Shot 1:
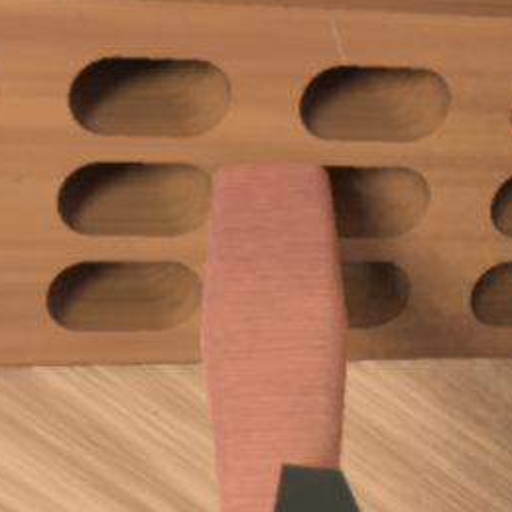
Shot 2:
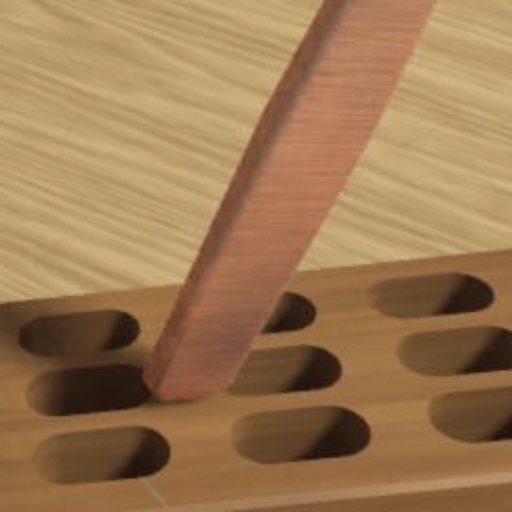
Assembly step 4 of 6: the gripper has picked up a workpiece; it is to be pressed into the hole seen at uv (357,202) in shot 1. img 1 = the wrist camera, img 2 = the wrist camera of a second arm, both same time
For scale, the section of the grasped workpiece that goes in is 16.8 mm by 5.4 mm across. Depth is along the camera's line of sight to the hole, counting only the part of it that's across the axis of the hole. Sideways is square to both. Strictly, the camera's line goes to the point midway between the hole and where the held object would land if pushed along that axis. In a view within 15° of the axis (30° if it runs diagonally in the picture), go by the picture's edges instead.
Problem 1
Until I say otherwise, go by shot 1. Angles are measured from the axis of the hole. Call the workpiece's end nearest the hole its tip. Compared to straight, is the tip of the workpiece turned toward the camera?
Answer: No
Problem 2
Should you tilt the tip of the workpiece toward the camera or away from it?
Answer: toward
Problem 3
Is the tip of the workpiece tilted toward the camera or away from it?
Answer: away
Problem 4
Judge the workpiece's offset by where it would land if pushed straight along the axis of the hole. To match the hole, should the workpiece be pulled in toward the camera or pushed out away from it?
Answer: Pushed out
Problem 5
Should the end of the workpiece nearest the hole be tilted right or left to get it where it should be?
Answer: left
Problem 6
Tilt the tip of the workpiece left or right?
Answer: Left
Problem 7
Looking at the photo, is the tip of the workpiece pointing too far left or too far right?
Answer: It's pointing too far right.
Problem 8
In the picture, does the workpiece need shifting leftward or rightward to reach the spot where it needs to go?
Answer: It needs shifting rightward.
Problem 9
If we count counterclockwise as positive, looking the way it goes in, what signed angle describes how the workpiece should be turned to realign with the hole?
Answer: -9°
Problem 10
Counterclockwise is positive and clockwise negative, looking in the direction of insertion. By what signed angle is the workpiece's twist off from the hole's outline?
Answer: +9°
